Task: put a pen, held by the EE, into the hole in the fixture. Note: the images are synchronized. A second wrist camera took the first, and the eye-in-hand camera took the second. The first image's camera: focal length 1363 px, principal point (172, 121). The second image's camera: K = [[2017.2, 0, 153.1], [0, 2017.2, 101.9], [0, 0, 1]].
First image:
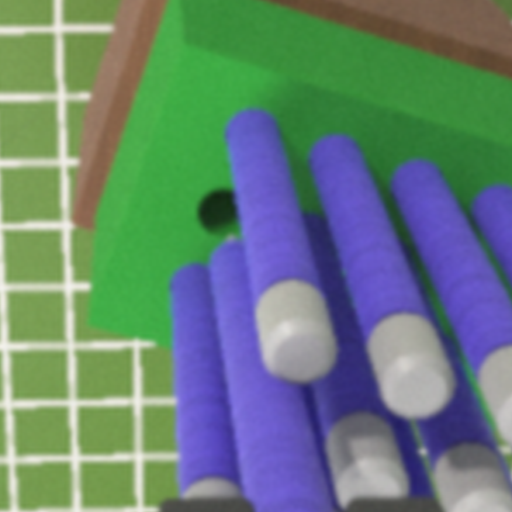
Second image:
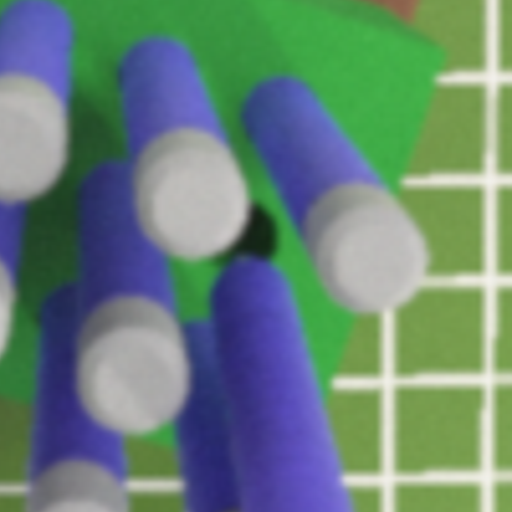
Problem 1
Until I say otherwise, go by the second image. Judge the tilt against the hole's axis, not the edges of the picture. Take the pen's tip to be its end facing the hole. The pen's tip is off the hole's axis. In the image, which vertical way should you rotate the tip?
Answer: Down
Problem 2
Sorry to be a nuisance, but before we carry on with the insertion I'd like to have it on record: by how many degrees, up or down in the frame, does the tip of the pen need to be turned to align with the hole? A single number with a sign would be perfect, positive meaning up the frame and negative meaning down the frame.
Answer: -6°
